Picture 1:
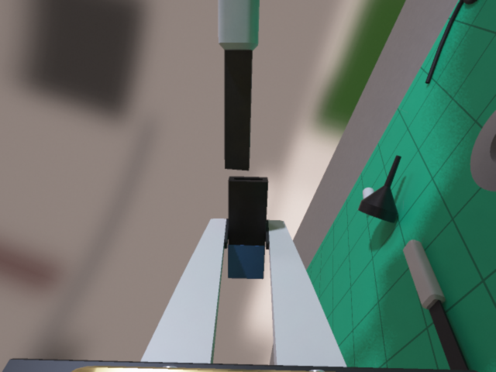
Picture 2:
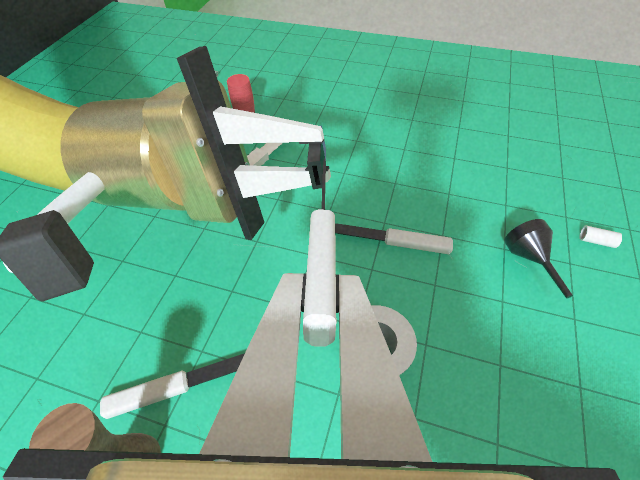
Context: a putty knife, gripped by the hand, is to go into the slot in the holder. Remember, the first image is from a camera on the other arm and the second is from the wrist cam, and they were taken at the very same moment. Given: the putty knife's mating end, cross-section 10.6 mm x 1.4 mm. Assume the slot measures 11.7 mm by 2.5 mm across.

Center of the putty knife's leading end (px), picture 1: (236, 169)
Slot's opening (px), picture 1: (248, 179)
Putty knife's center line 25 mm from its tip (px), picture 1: (237, 109)
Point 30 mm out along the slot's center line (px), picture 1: (250, 103)
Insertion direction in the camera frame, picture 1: [-0.02, 0.95, 0.32]
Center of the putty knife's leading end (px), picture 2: (324, 167)
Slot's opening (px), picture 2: (316, 175)
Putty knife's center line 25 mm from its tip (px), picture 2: (323, 193)
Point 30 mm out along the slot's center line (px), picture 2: (314, 207)
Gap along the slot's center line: 2.4 mm
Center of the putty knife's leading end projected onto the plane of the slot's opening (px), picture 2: (324, 165)
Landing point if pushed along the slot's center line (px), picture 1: (236, 175)
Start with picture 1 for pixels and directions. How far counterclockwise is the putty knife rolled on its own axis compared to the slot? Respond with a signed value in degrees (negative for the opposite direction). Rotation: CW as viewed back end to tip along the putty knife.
-11.3
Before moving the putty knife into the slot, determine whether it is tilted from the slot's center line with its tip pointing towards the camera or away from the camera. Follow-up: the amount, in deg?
0.0°
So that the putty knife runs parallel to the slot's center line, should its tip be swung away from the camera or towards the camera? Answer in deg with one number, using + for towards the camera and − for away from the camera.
0.0
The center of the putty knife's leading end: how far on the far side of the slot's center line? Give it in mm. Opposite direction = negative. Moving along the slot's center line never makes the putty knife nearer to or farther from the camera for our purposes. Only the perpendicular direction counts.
5.3
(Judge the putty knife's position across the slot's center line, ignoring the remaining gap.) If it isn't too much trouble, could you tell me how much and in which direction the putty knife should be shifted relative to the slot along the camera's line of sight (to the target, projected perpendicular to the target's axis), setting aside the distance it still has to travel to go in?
5.3 mm toward the camera
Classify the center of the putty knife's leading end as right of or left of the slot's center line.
Left
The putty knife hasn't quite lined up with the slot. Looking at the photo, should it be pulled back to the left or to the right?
It should be pulled back to the right.
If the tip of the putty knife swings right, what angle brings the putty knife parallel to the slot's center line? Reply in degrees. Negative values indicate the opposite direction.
0.0
